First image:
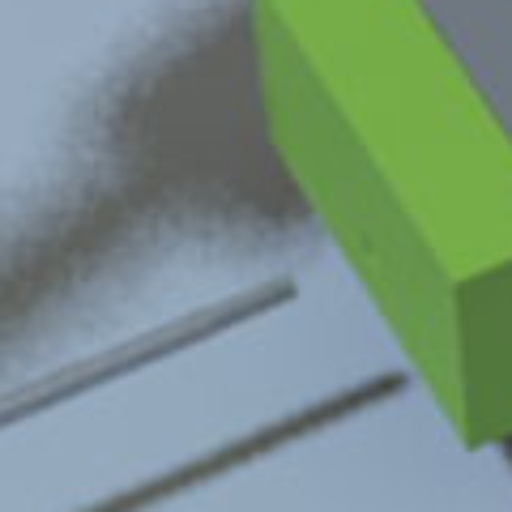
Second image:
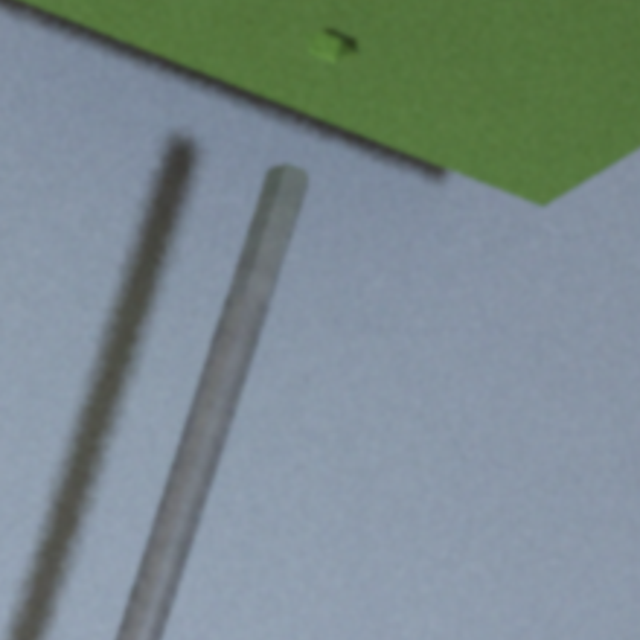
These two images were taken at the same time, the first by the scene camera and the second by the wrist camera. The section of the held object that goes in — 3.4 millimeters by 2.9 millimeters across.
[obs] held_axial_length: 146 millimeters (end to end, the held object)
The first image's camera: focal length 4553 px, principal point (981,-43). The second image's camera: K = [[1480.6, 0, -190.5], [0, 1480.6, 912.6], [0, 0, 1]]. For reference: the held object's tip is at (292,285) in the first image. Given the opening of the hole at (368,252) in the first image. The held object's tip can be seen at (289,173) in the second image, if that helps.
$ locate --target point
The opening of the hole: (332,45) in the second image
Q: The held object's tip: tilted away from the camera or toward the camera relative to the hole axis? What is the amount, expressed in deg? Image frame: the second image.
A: 0 degrees
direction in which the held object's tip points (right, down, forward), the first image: [0.85, -0.37, 0.37]
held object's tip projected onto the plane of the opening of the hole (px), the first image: (368,252)
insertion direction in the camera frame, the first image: [0.86, -0.37, 0.36]

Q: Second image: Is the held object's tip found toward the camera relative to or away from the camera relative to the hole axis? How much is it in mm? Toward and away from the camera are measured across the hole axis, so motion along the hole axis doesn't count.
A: 0 mm

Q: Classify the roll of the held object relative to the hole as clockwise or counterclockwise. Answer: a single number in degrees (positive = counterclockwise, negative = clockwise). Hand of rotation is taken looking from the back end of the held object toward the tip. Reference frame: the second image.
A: 0

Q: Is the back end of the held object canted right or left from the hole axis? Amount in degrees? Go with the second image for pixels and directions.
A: right, 1 degree
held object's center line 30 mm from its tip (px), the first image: (45,393)
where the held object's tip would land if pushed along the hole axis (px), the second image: (332,46)
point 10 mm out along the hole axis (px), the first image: (288,286)
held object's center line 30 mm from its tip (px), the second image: (162,566)
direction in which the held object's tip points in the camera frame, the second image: [0.30, -0.95, -0.08]
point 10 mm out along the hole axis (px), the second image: (287,180)

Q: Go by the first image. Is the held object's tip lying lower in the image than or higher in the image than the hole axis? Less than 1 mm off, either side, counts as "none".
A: none
